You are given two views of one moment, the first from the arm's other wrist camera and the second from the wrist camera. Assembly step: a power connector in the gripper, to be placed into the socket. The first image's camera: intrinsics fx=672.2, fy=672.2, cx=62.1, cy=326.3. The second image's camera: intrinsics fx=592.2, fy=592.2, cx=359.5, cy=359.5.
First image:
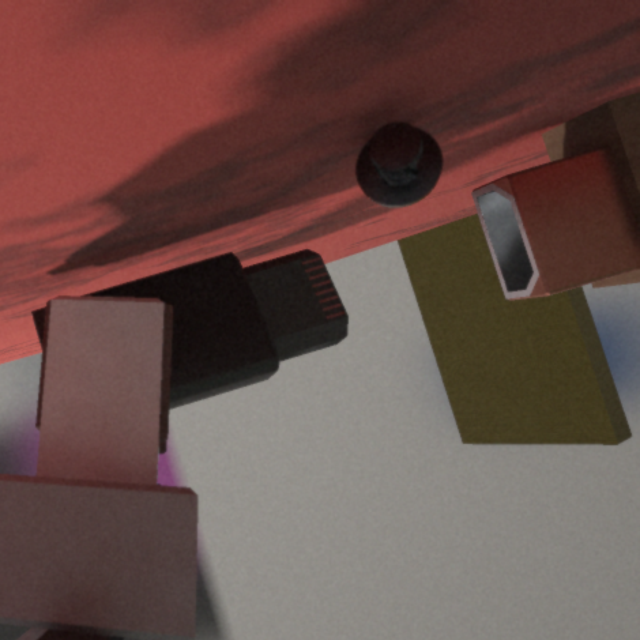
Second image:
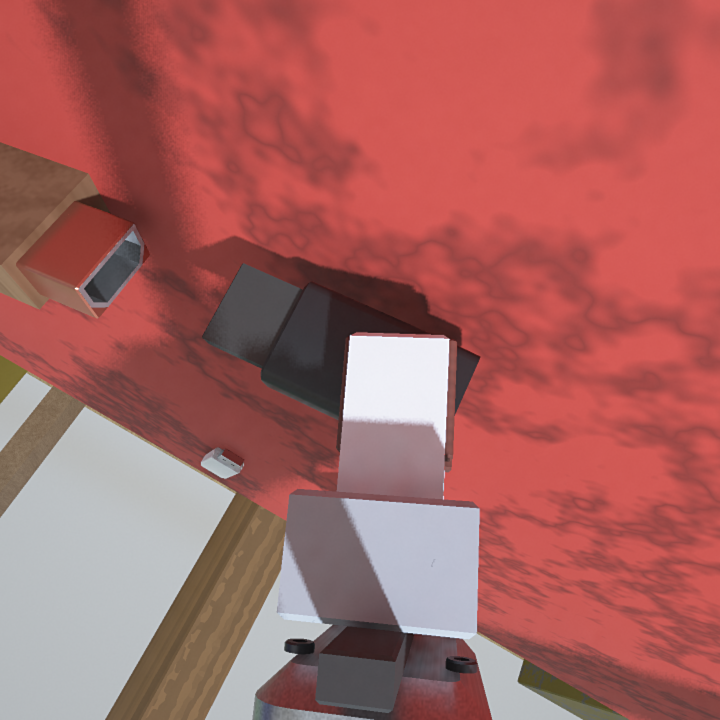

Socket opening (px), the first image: (506, 240)
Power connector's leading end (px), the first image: (326, 292)
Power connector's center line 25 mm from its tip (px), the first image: (200, 330)
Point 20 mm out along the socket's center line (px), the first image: (397, 272)
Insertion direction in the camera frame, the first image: [0.96, -0.28, -0.05]
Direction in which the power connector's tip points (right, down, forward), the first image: [0.96, -0.28, 0.06]
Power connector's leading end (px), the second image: (227, 306)
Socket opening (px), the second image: (116, 270)
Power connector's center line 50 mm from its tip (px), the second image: (436, 401)
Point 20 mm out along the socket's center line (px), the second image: (186, 298)
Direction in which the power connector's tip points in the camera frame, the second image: [-0.90, -0.41, 0.14]
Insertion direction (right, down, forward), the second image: [-0.91, -0.36, 0.23]
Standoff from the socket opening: 0.0318 m
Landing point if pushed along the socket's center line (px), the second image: (110, 260)
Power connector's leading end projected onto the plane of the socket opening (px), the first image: (494, 243)

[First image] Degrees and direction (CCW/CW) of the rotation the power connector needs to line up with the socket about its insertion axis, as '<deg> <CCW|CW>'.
15 CW

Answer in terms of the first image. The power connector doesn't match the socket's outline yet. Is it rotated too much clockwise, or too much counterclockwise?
It's rotated too much counterclockwise.

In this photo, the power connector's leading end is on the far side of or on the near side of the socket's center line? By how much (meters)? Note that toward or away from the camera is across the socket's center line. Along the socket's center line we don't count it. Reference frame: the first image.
Far side, 0.0039 m

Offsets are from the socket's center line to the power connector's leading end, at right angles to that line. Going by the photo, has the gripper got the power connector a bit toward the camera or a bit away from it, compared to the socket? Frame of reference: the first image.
A bit away from the camera, 3.9 mm.

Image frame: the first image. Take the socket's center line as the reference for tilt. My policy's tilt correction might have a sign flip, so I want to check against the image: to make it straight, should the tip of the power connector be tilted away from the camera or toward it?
The tip should be tilted toward the camera.

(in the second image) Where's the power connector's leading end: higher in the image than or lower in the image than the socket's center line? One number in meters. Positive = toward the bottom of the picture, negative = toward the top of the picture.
-0.0018

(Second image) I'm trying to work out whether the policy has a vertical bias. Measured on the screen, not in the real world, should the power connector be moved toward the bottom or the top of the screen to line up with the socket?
Bottom
